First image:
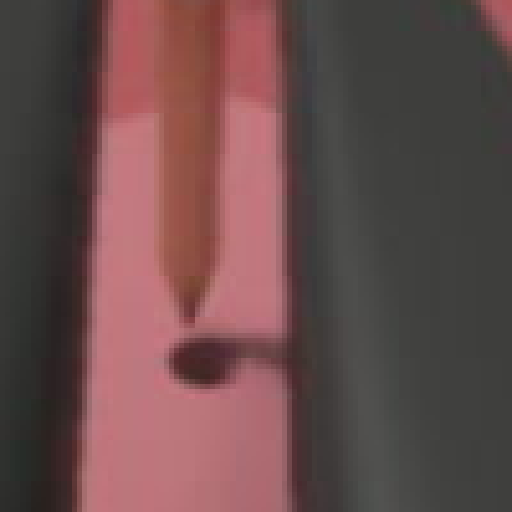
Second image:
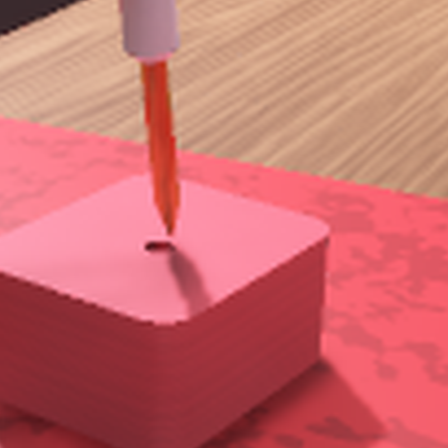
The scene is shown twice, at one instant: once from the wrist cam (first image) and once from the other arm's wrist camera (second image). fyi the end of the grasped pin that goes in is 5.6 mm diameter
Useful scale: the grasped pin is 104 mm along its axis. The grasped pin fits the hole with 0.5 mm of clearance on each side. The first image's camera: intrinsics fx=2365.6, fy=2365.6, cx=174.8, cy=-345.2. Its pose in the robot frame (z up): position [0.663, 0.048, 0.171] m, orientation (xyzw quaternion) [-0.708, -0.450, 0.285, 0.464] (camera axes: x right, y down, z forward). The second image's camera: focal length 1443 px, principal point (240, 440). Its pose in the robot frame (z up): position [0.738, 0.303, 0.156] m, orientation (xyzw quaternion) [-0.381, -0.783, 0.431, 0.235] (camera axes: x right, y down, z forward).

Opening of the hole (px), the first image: (205, 362)
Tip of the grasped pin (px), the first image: (187, 325)
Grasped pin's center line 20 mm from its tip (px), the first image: (190, 154)
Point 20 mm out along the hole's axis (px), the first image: (209, 172)
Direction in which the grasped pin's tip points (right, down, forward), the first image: [-0.01, 0.86, 0.51]
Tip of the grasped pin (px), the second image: (171, 236)
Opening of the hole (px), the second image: (159, 246)
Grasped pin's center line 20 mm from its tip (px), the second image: (162, 149)
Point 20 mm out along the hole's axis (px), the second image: (160, 157)
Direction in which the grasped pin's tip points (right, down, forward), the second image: [0.07, 0.83, 0.56]
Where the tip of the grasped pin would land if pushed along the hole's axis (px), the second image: (171, 241)
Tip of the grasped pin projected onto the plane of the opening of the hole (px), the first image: (187, 335)
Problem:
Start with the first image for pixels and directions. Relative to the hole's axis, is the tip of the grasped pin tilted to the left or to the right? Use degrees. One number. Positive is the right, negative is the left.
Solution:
0
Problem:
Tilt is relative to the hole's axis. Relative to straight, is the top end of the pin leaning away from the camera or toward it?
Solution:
It leans 7 degrees toward the camera.
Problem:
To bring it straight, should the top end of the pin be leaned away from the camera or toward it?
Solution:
Lean it 7 degrees away from the camera.
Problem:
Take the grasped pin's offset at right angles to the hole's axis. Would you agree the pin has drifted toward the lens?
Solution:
No
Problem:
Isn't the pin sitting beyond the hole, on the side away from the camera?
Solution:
Yes
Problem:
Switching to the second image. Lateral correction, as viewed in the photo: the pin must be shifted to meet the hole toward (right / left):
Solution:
Left
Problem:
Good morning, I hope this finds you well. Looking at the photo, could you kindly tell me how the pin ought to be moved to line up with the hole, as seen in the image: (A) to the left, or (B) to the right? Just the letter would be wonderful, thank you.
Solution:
A
